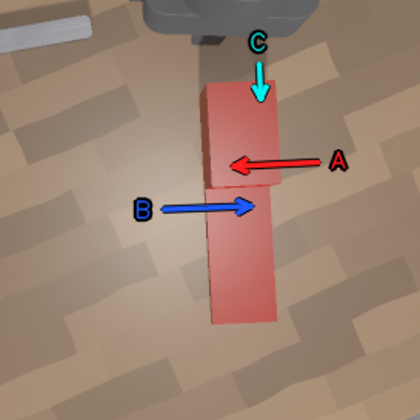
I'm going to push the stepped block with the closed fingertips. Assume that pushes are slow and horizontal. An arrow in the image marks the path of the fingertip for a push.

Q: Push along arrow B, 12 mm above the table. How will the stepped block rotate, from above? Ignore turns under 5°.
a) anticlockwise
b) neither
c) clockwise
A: a
